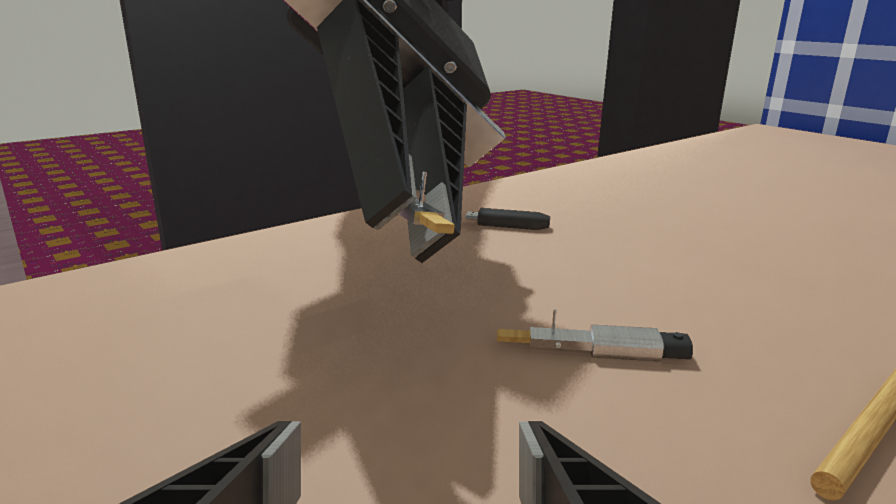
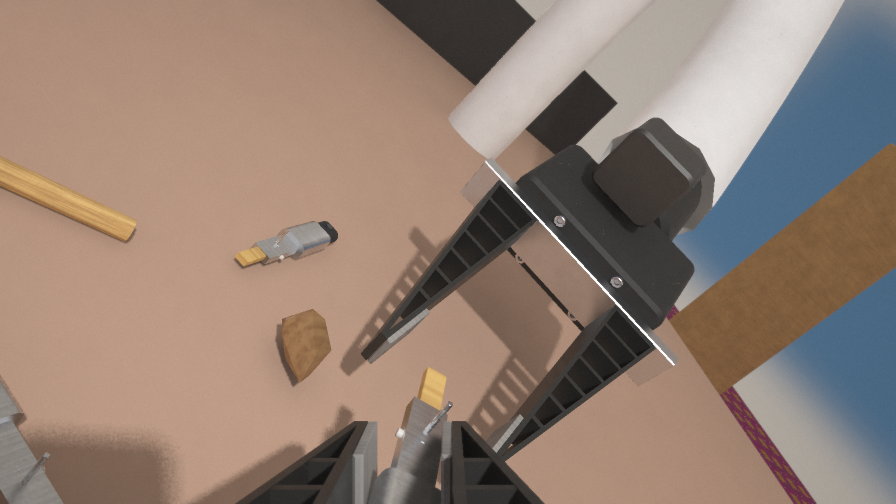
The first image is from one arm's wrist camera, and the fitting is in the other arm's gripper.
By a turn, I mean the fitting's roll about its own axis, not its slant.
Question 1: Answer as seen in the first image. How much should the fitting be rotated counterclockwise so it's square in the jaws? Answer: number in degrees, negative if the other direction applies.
-32
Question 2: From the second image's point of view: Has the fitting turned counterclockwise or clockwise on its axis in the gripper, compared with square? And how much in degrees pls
32° clockwise
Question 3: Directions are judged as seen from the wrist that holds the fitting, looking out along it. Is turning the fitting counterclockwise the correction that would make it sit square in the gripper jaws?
Yes
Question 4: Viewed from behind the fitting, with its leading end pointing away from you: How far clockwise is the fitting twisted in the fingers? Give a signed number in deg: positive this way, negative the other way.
32
